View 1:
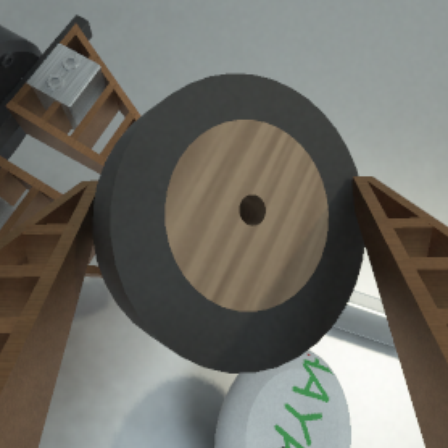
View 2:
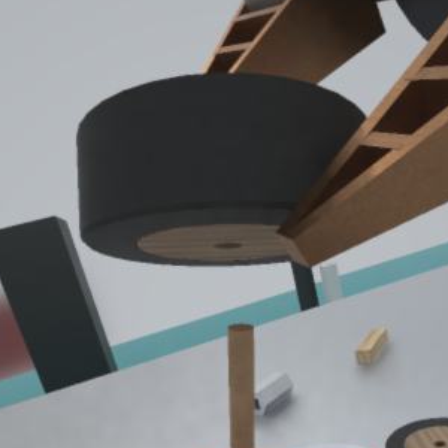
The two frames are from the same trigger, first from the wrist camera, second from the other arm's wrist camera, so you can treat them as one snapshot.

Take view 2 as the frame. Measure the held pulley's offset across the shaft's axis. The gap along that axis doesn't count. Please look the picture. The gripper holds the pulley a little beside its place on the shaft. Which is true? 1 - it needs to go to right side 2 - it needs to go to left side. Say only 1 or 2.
1
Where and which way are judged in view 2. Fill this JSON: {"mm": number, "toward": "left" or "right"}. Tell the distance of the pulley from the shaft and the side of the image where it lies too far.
{"mm": 2, "toward": "left"}
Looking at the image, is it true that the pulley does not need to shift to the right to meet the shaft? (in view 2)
No
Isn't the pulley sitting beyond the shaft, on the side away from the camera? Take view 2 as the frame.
Yes
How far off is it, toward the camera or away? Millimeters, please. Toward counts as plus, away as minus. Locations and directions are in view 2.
-1 mm
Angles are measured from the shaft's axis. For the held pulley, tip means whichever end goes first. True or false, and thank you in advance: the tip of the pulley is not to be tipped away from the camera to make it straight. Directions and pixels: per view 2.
False
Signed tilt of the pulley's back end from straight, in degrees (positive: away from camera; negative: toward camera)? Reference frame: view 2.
+18°
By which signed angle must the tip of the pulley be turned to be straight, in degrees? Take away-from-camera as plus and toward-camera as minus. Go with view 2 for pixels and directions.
+18°
